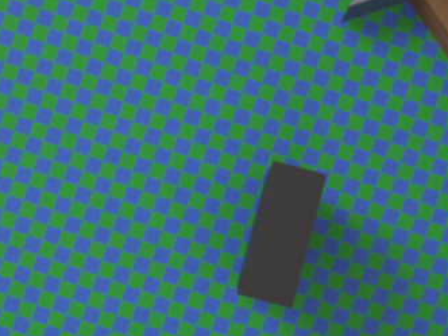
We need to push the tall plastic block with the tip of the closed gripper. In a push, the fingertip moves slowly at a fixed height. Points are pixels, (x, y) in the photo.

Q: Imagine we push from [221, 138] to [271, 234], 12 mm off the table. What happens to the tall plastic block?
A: It slides, and turns clockwise by about 25° (seen from above).
